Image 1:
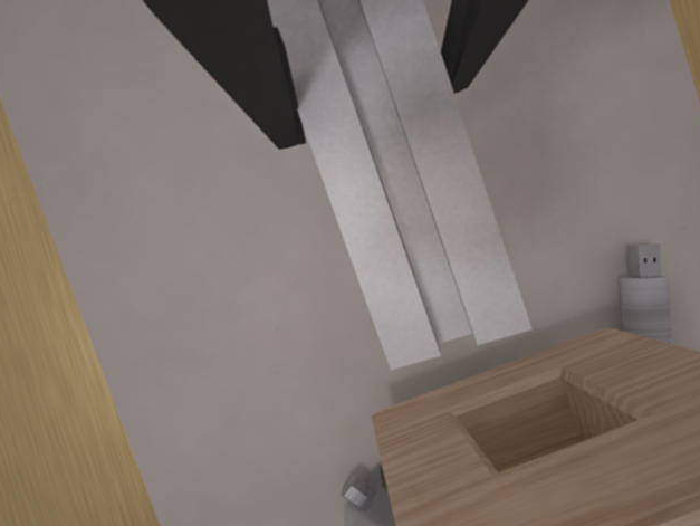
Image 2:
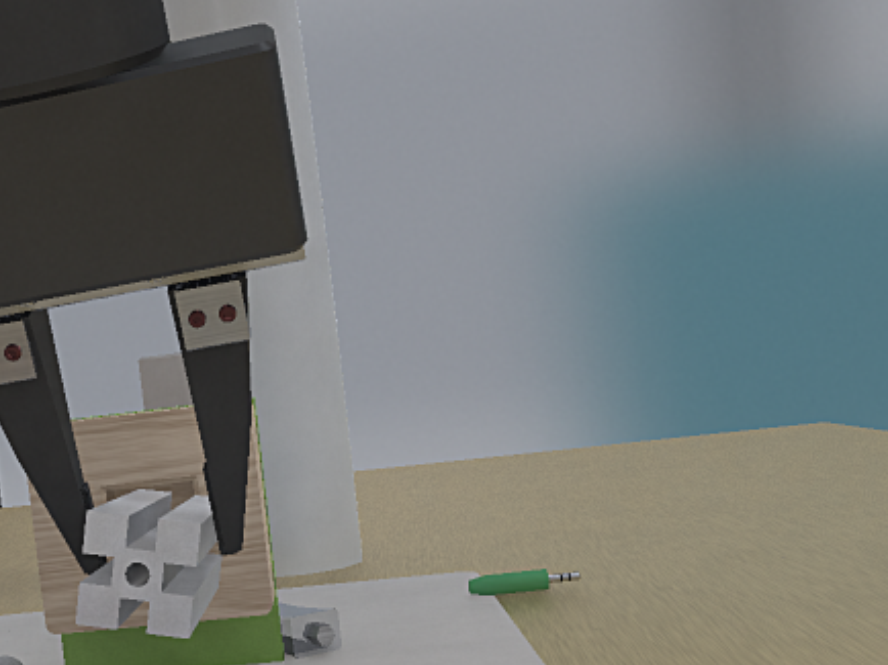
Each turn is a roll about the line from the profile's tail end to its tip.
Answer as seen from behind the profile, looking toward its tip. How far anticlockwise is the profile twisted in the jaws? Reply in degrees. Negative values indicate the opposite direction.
-16
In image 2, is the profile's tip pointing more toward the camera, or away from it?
away
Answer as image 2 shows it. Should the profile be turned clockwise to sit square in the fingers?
no
